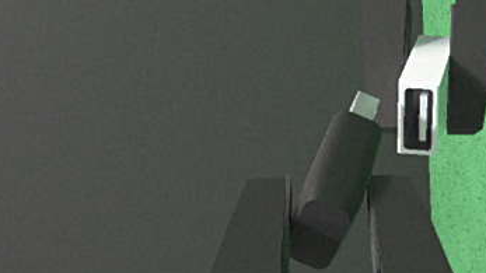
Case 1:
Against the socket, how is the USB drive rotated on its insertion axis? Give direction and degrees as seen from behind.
Clockwise 23°

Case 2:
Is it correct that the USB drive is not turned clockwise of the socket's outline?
No

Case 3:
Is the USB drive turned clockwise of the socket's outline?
Yes.

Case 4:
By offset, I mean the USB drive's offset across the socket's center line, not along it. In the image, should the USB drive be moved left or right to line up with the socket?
Right

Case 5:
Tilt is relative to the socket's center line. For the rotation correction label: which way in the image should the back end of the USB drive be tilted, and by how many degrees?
Left, 3°

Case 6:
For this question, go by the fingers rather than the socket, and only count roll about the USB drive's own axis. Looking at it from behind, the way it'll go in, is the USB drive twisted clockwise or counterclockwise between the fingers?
clockwise

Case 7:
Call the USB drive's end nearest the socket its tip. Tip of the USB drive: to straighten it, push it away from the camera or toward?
Away

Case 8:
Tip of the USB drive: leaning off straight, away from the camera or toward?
Toward

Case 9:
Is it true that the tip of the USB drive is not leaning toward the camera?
No
